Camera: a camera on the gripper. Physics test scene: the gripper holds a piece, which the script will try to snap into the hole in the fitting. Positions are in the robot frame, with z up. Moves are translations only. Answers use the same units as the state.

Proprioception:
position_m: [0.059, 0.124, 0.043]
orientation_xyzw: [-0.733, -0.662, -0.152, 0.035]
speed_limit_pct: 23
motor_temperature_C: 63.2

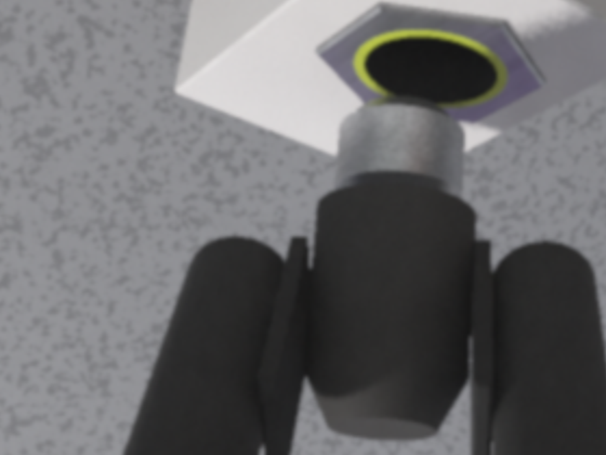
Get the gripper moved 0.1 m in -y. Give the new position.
[0.059, 0.024, 0.043]
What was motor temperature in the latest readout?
63.2 C
